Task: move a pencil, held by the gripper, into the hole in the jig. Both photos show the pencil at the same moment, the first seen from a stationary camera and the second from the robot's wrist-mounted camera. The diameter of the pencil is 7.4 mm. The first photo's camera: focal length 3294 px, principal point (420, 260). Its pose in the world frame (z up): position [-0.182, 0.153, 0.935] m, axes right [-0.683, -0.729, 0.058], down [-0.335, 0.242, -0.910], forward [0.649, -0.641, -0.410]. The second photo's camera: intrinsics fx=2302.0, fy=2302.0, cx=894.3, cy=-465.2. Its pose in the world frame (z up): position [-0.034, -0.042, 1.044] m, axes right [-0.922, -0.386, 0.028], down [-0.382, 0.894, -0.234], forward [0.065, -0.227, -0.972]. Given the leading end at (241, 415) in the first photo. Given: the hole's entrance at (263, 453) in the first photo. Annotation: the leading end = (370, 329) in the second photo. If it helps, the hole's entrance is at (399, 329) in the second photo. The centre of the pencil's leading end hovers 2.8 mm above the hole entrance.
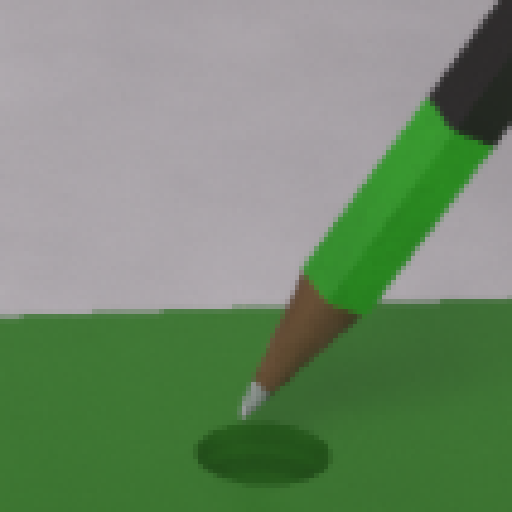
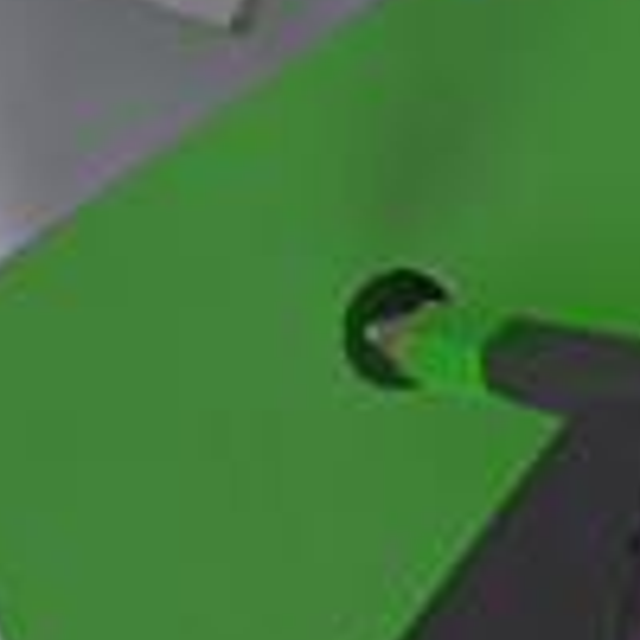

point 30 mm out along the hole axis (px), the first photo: (278, 112)
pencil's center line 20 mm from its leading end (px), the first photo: (366, 248)
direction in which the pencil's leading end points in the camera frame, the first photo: [-0.52, 0.68, 0.52]
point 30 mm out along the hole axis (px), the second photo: (334, 366)
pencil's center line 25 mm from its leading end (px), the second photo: (470, 351)
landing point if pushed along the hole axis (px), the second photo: (376, 326)
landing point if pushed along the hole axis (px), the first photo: (240, 446)
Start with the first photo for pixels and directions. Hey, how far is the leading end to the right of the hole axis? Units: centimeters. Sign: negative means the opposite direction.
-0.19
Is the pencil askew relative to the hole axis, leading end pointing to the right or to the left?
left
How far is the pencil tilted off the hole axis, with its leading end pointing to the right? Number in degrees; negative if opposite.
-28
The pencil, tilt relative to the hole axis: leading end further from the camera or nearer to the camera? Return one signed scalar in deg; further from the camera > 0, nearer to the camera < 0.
14
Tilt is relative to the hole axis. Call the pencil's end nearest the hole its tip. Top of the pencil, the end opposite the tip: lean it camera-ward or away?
Away
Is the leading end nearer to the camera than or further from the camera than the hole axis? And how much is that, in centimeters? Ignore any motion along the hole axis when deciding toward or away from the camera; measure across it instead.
0.12 cm further
